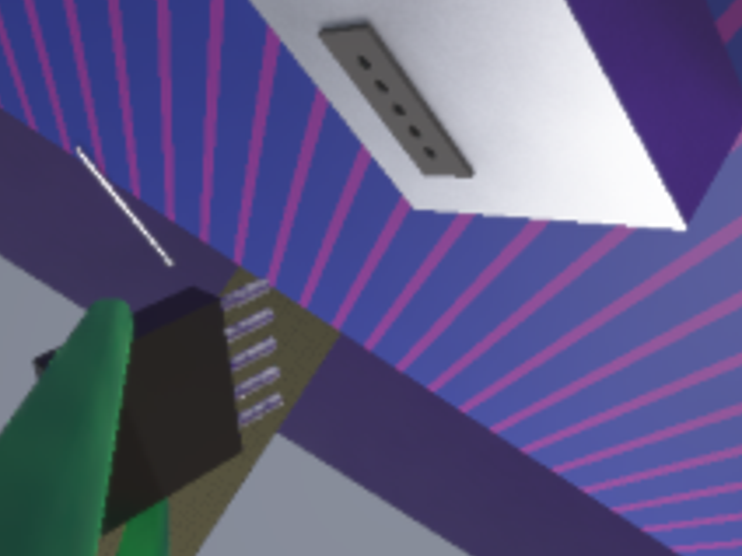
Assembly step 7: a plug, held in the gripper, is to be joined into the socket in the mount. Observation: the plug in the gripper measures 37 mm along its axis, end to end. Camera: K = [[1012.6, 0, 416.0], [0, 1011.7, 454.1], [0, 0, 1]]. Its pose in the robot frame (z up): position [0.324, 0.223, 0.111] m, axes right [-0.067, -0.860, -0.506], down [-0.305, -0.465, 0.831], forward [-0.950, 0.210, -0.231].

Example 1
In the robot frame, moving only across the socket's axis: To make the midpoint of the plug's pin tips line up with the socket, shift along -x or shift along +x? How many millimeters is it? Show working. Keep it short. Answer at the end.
Move right ≈ -4.3 mm, along [-0.40, -0.92, 0.00]
Move farther from the camera ≈ 4.1 mm, along [-0.92, 0.40, 0.00]
x: -4.3 × -0.4 + 4.1 × -0.92 = -2.1 mm
=> -x, 2.1 mm
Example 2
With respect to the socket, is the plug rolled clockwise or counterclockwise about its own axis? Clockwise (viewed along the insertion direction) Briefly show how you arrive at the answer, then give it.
Across its tip, its midline runs from (265, 278) to (279, 403)
Matched to the socket, that would run from (252, 274) to (291, 408)
So it's rolled about 15° clockwise
=> clockwise
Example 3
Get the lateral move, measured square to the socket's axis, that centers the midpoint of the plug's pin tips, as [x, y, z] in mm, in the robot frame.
[-2.0, 5.6, 0.0]
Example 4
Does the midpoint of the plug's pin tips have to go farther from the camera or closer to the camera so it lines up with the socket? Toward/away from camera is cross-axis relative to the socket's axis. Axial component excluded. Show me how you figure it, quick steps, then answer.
Tip at (272, 343), socket at (397, 109)
Gap along the axis ≈ 46.5 mm
Pushed straight in, it lands at (425, 115)
Its miss has a component of 12.4 px closer to the camera
Scale that way ≈ 3.02 px/mm
Offset = 12.4 / 3.02 = 4.1 mm
=> farther
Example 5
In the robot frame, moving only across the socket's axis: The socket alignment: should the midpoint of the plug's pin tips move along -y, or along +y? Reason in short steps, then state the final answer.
Move right ≈ -4.3 mm, along [-0.40, -0.92, 0.00]
Move farther from the camera ≈ 4.1 mm, along [-0.92, 0.40, 0.00]
y: -4.3 × -0.92 + 4.1 × 0.4 = 5.6 mm
=> +y
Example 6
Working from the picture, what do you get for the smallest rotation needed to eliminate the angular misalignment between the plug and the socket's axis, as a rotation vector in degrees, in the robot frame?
[13, -29, 0]
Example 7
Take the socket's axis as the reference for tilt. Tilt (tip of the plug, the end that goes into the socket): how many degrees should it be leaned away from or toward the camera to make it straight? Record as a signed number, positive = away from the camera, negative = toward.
-22°
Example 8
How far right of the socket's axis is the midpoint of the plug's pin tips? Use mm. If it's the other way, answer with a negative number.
4.3
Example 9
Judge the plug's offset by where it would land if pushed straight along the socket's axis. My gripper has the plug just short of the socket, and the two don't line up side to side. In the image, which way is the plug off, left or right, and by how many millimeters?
Right, 4.3 mm
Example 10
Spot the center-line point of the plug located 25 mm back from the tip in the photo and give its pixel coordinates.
(139, 414)
